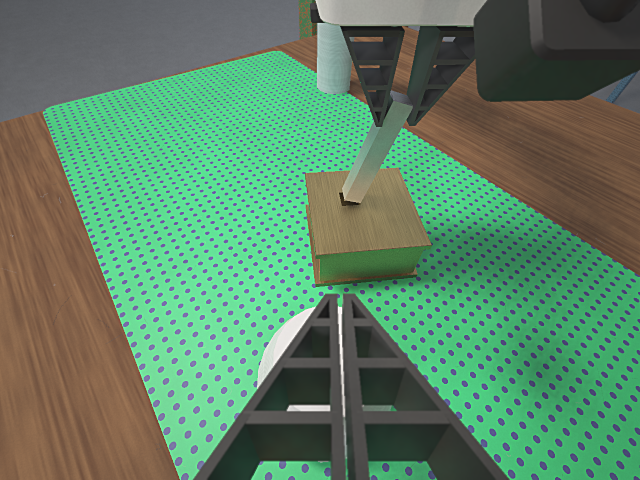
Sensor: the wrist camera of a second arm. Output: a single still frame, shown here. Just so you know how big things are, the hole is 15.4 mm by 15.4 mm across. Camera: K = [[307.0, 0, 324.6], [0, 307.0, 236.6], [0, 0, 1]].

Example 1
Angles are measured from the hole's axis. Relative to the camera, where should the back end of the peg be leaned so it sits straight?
Toward the camera

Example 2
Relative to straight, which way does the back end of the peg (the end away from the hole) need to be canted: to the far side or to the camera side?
Camera side

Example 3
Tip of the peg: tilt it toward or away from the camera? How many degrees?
Away, 6°

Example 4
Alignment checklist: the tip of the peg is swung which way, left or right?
left

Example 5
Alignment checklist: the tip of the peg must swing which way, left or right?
right

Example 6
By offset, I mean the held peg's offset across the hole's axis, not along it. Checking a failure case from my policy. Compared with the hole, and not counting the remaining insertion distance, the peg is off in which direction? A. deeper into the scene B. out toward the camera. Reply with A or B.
B

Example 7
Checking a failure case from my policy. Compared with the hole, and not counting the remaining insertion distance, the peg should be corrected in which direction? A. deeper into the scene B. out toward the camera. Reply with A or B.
A

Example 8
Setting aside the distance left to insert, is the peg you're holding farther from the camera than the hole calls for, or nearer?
Nearer
